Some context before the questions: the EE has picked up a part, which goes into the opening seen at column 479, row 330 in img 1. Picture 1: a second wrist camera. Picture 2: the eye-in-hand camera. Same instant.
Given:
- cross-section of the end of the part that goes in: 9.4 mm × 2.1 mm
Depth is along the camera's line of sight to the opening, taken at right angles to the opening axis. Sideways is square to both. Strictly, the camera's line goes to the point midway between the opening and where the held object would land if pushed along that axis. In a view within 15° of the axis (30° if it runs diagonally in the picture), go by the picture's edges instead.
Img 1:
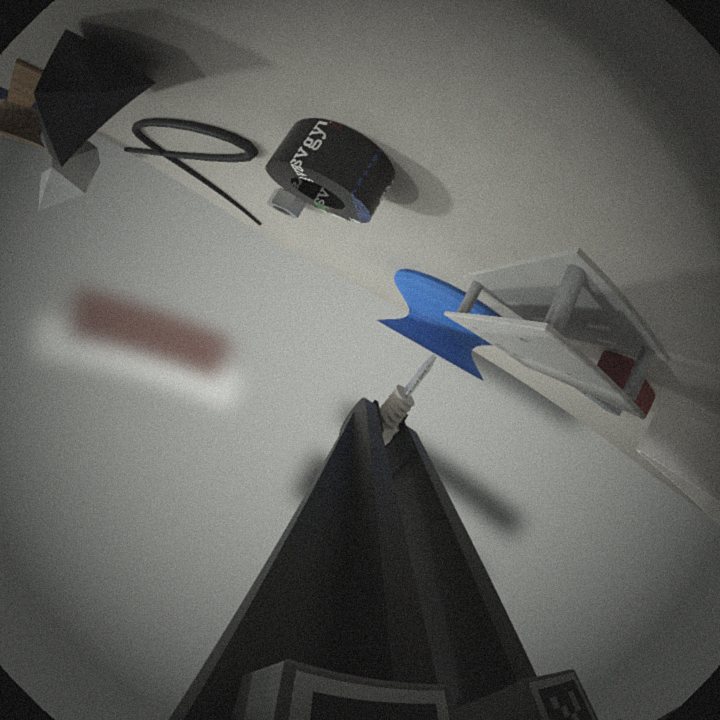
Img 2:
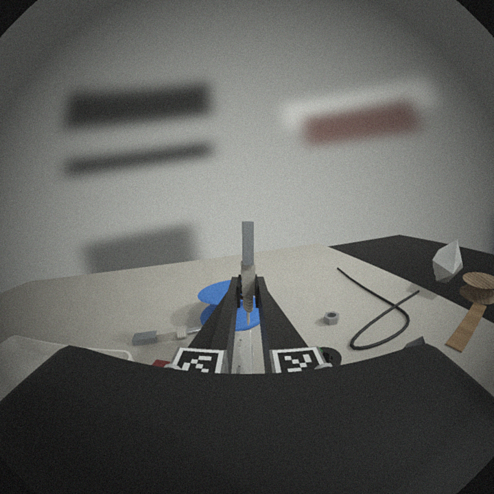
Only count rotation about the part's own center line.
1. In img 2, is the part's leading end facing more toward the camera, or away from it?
away
